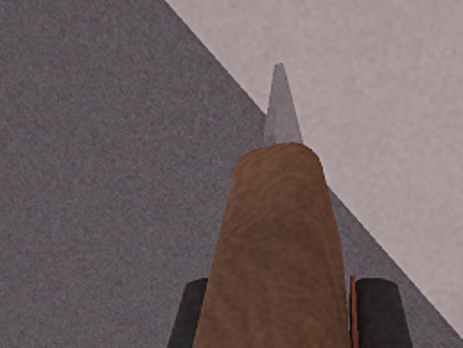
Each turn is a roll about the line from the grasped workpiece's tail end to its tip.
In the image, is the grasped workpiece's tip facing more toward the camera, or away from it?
away
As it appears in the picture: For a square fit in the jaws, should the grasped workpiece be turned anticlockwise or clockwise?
clockwise
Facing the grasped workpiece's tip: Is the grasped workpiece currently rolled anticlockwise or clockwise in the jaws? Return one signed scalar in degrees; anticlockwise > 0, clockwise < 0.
-13
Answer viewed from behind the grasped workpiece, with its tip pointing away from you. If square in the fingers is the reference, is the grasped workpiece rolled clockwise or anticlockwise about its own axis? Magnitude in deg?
anticlockwise, 13 degrees
